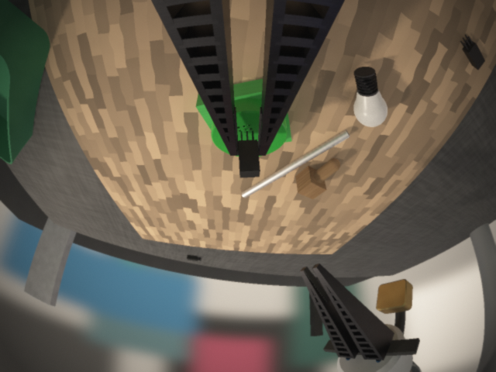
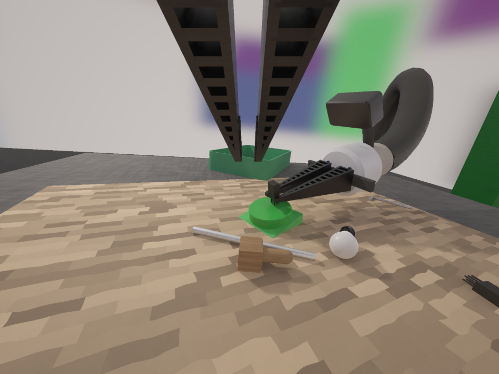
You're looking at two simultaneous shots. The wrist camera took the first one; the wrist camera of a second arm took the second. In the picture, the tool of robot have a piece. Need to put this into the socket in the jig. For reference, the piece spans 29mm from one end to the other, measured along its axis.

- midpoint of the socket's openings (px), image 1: (244,128)
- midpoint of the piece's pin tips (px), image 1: (247,133)
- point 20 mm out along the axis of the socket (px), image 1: (245,155)
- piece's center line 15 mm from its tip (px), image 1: (248,153)
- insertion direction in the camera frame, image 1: [-0.02, -0.91, 0.40]
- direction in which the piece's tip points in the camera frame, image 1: [-0.06, -0.92, 0.38]
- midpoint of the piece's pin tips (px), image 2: (274,203)
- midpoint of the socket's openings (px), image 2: (275,203)
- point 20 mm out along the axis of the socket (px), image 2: (275,188)
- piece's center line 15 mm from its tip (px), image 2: (273,193)
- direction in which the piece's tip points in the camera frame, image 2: [0.10, 0.85, 0.51]
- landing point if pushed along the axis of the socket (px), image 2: (274,204)
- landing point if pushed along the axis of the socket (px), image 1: (246,131)
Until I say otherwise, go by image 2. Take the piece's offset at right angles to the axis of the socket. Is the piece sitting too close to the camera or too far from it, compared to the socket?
Too close
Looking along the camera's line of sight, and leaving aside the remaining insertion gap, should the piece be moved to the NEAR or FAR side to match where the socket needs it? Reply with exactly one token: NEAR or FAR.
FAR
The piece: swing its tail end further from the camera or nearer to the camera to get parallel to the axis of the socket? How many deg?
further, 3 degrees
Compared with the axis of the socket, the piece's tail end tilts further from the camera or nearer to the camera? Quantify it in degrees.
nearer, 3 degrees
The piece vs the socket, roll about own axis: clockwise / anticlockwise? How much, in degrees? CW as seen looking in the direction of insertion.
clockwise, 14 degrees
